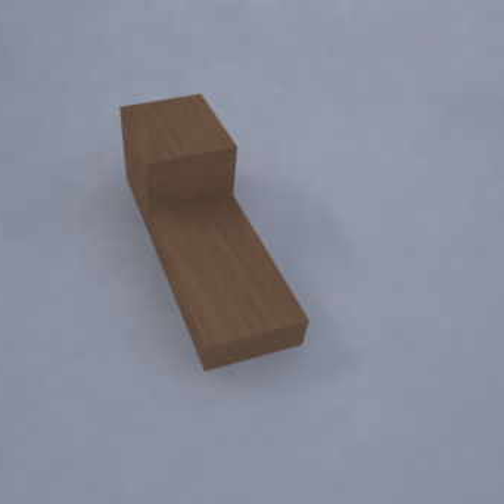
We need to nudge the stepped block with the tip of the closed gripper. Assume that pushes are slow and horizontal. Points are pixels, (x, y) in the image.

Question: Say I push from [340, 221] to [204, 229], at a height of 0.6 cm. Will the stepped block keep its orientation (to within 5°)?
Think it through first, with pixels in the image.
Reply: In the image, it goes mostly left.
The center of mass is at [191, 202]. Projected to the push's height, it's at [191, 218].
The push's line passes below the center of mass.
Pushing left, below the center of mass, turns it clockwise.
Answer: No.
